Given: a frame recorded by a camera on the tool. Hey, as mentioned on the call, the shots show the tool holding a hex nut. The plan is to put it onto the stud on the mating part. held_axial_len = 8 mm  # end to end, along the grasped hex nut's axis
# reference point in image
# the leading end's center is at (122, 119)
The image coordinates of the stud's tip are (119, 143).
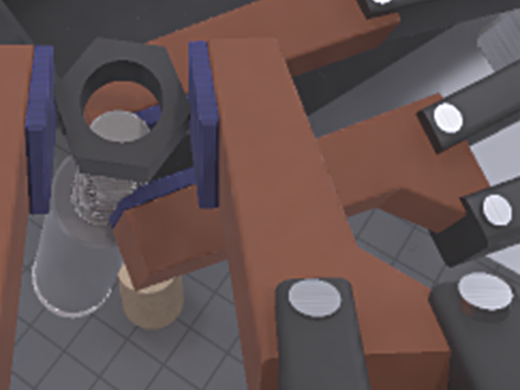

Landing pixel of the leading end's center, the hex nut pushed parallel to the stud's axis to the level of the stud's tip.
(119, 129)
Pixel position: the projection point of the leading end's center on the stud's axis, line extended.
(123, 134)
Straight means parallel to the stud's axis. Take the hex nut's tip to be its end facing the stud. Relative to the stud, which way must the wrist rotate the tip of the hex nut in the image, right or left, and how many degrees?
Left, 6 degrees
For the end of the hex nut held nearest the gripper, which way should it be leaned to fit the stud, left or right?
right
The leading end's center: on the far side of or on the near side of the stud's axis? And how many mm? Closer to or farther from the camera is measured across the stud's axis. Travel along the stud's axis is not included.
1.8 mm to the far side
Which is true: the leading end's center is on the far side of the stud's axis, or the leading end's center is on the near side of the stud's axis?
Far side
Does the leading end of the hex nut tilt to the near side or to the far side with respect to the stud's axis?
Far side
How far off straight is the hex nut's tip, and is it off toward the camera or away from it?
3°, away from the camera
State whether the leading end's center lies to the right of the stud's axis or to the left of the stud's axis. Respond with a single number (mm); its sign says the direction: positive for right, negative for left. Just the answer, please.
-0.7
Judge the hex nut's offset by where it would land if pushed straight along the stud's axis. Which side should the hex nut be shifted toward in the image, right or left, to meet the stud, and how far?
Right, 0.7 mm
